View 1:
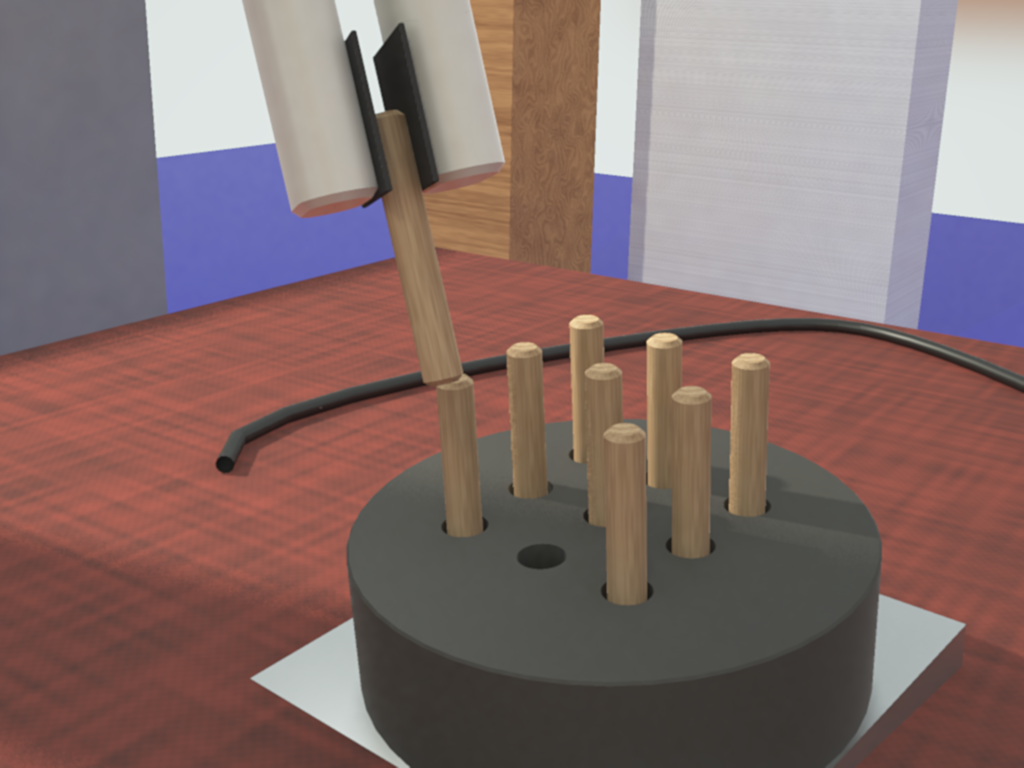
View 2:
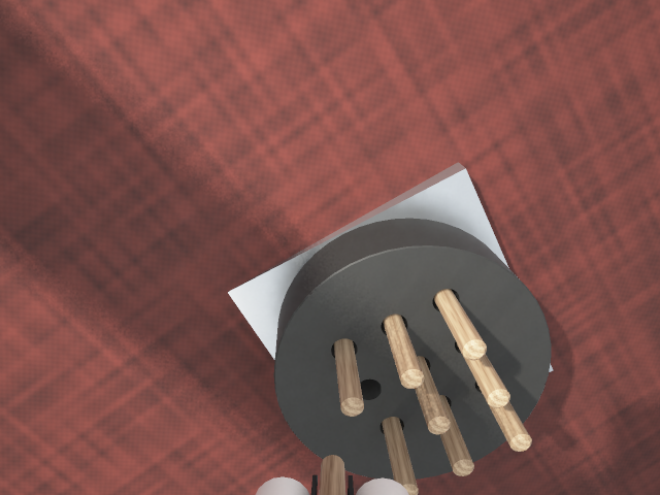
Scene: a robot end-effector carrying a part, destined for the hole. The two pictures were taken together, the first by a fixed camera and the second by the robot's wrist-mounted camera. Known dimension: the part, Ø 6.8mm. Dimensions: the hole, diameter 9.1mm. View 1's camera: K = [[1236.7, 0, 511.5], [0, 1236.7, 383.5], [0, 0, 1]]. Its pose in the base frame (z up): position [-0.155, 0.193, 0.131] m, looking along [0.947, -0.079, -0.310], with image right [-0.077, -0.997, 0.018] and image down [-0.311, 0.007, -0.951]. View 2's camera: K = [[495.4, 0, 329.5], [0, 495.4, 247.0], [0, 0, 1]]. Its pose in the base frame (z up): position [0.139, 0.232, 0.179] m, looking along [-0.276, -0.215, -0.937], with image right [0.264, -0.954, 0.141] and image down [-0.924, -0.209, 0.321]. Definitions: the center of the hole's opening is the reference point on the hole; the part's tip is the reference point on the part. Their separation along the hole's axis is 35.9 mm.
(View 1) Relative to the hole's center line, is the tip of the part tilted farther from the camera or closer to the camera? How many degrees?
Closer, 18°

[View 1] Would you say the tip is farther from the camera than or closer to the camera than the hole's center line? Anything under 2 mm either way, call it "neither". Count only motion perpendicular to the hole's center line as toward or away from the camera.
Closer

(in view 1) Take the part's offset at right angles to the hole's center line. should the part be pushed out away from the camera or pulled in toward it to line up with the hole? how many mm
pushed out away from the camera, 2.7 mm

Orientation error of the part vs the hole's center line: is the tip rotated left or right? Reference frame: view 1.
Right
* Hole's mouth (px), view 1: x=541, y=556
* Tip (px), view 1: x=444, y=383
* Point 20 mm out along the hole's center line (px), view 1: x=537, y=456
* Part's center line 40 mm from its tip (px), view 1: x=391, y=147
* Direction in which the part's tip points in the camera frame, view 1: [0.22, 0.97, 0.09]
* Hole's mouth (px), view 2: x=369, y=389
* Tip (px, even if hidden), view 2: x=332, y=465
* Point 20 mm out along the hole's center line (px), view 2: x=376, y=429
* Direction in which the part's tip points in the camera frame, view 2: [0.01, -0.04, 1.00]
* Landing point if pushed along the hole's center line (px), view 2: x=326, y=386
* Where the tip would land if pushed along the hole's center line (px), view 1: x=458, y=569
